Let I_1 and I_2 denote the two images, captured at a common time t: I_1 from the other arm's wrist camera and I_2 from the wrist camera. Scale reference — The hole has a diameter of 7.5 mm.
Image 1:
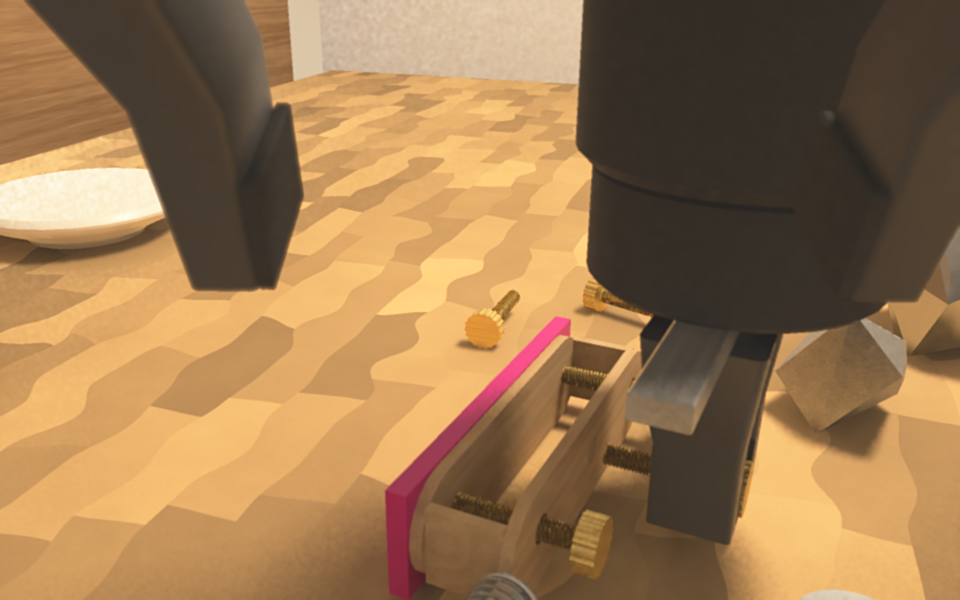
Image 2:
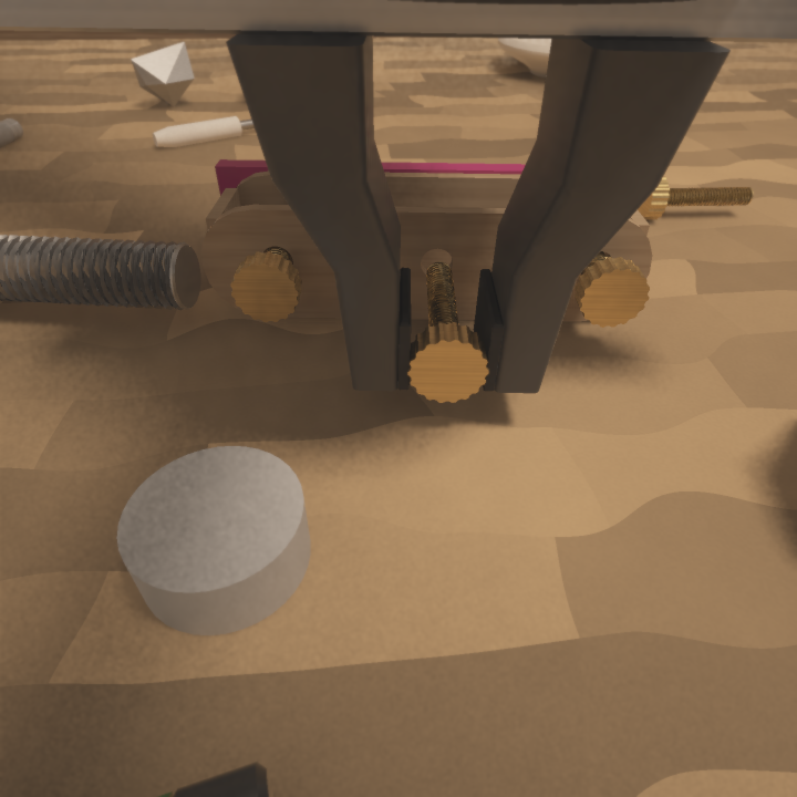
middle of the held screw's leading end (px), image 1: (605, 453)
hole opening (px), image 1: (592, 449)
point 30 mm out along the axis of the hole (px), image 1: (704, 478)
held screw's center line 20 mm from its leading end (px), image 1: (679, 472)
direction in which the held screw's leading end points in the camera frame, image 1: [-0.90, -0.18, 0.39]
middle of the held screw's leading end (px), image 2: (439, 272)
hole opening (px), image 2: (436, 263)
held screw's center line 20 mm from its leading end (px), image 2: (443, 320)
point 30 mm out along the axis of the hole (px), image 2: (443, 336)
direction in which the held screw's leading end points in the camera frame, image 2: [0.01, -0.65, 0.76]
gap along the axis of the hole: 3.6 mm
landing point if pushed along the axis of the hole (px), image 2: (438, 265)
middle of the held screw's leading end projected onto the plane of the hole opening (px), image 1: (593, 450)
